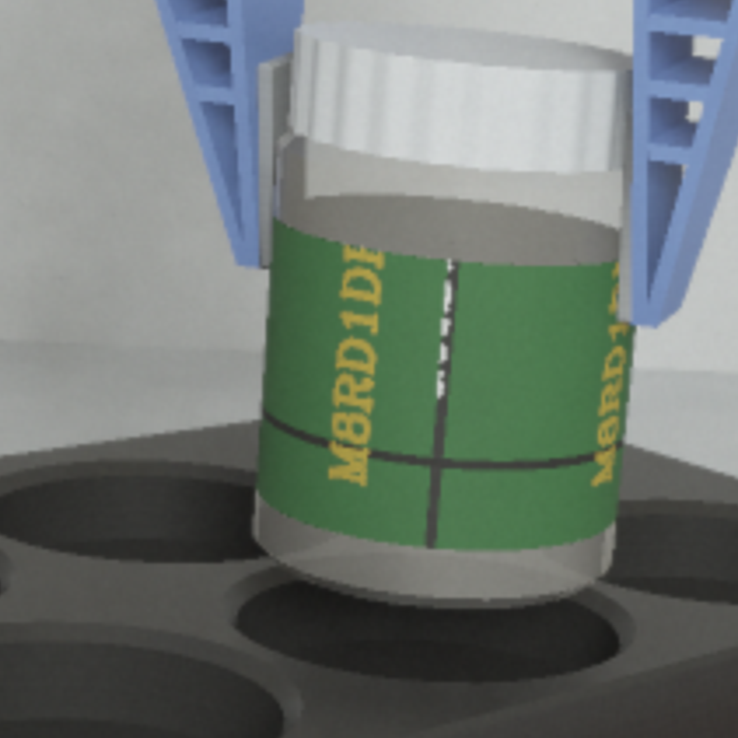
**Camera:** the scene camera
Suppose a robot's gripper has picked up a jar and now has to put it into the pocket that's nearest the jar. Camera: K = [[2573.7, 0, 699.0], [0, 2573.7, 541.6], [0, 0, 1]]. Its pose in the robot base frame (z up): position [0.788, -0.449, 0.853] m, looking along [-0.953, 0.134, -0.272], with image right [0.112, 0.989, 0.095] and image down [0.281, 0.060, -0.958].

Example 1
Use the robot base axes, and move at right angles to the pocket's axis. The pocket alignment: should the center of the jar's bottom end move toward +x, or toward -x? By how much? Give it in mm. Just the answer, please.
0.6 mm -x
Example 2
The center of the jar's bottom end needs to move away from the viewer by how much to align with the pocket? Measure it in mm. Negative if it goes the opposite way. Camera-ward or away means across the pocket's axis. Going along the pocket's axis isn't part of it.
0.7
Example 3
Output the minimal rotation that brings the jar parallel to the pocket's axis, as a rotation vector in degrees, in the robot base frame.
[1, 0, 0]
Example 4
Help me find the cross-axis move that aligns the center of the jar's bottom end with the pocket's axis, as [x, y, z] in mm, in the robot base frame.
[-0.6, 0.3, 0.0]
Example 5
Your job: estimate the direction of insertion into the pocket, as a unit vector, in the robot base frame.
[0.00, 0.00, -1.00]
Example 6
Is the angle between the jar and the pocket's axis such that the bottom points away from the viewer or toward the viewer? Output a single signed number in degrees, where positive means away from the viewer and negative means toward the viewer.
0
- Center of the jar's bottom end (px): (432, 557)
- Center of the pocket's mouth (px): (430, 613)
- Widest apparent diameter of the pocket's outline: 385 px
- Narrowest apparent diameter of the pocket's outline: 117 px
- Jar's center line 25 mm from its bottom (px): (448, 372)
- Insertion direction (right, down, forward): [-0.09, 0.96, 0.27]
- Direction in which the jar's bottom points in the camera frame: [-0.11, 0.96, 0.28]
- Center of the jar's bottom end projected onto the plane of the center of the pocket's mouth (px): (428, 614)
